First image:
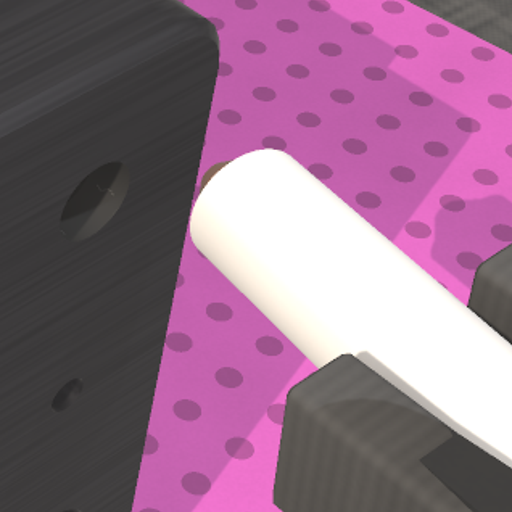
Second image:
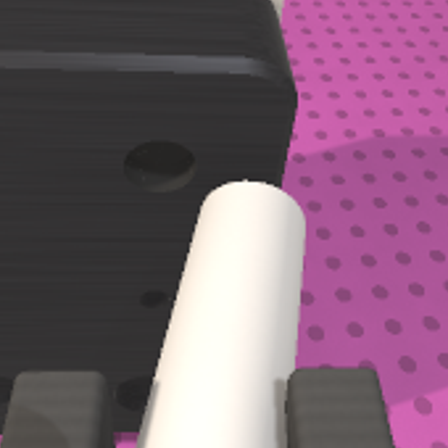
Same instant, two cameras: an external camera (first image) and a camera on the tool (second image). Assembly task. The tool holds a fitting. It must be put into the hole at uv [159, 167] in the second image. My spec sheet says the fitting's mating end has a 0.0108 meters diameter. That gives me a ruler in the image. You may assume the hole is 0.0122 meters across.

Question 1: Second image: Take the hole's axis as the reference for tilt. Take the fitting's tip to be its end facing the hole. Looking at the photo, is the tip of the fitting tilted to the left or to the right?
To the right.
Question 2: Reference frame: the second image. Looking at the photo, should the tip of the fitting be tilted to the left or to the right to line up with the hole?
To the left.
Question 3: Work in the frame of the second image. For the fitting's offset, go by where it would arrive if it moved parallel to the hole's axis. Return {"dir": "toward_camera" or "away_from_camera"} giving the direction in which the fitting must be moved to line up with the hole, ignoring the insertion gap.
{"dir": "toward_camera"}
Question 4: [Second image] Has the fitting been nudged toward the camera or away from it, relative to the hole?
Away from it
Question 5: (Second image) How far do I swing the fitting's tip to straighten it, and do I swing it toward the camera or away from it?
8°, toward the camera
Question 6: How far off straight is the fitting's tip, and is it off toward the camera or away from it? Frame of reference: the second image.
8°, away from the camera
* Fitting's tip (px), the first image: [217, 178]
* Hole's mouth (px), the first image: [95, 202]
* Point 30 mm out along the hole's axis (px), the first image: [274, 339]
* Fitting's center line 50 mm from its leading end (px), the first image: [481, 421]
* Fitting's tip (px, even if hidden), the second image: [257, 196]
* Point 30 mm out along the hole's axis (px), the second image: [160, 330]
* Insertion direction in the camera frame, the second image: [-0.06, -0.62, 0.78]
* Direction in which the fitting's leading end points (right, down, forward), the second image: [0.17, -0.50, 0.85]
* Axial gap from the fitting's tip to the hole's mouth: 6.3 mm
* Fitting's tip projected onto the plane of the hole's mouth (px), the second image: [252, 168]
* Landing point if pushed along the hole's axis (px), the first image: [181, 153]
